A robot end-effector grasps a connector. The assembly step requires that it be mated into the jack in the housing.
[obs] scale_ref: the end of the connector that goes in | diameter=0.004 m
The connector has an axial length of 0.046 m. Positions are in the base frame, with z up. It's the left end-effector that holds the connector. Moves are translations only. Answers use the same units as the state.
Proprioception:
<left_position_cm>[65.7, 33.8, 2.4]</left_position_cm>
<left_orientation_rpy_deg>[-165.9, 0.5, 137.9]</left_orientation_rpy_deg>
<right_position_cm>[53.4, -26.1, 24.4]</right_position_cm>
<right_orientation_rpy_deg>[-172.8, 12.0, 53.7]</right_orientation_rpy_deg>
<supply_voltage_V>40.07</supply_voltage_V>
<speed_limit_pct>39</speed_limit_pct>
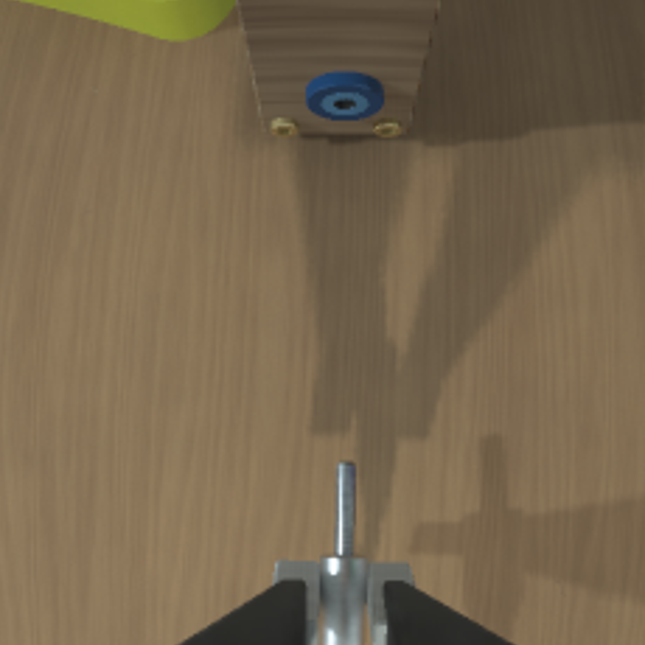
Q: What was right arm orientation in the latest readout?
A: [-172.8, 12.0, 53.7]
